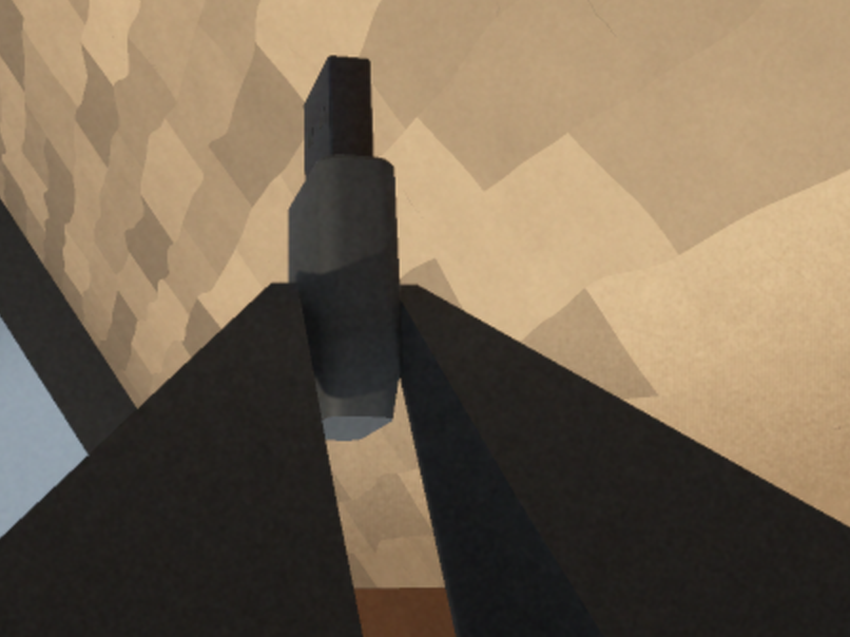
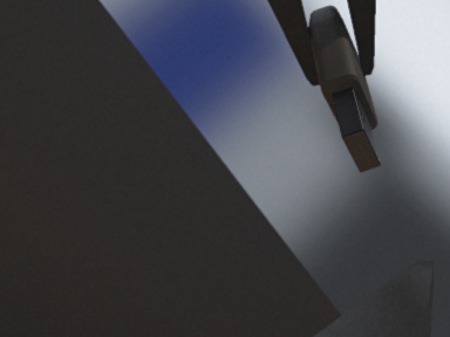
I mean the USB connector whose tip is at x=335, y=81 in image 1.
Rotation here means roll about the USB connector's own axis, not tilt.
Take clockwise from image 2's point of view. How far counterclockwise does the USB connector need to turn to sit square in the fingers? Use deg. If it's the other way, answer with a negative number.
-10
